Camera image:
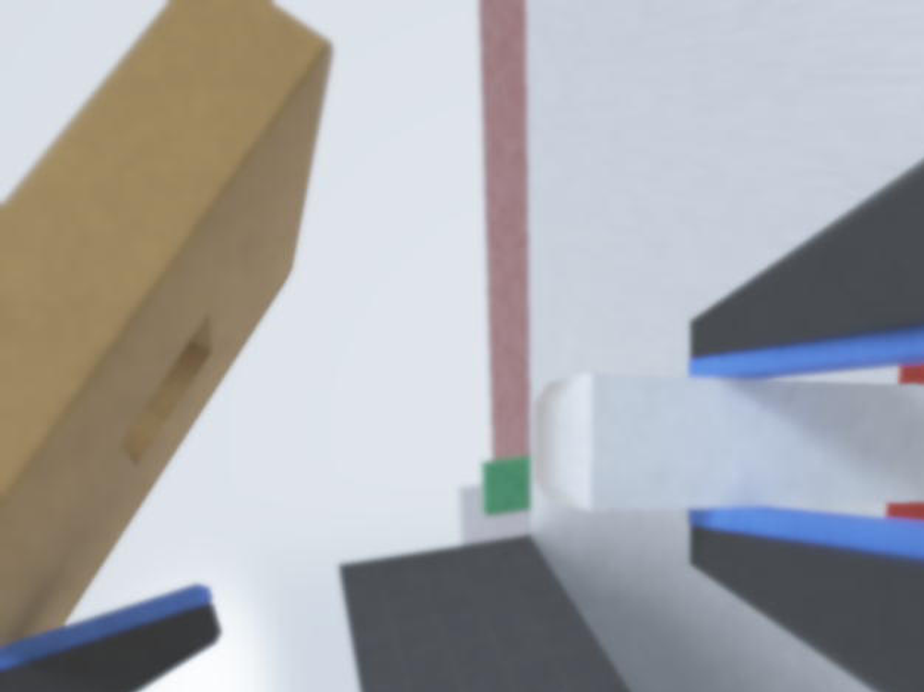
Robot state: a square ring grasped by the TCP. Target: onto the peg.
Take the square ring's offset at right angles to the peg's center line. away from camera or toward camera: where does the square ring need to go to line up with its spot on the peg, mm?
toward camera, 7.8 mm
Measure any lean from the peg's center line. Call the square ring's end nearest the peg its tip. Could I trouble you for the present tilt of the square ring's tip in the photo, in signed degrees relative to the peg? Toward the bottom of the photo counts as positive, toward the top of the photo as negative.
+29°
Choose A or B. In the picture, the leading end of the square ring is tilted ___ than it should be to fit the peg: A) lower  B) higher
A
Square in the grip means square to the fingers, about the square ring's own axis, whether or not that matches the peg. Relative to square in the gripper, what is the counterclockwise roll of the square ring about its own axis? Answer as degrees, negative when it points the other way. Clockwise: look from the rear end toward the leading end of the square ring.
-3
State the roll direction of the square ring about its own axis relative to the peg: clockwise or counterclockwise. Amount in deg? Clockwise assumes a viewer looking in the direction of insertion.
Counterclockwise, 11°
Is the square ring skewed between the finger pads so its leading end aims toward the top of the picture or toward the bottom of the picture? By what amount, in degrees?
Down, 45°
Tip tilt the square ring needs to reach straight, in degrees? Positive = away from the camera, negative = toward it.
+4°
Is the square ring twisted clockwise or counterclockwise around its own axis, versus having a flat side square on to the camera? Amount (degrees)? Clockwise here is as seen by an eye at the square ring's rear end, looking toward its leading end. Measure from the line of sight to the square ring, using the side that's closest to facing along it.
Counterclockwise, 9°
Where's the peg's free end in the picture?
(546, 441)
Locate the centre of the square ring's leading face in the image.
(170, 393)
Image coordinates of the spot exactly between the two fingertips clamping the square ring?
(159, 434)
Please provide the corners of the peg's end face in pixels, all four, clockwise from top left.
(534, 402), (559, 399), (558, 485), (534, 480)
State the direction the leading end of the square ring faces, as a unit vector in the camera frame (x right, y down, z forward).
[0.83, 0.48, 0.27]
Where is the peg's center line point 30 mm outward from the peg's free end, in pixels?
(115, 440)
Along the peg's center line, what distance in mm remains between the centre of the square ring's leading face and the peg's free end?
27.5 mm
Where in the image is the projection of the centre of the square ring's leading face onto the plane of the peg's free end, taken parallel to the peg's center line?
(519, 400)
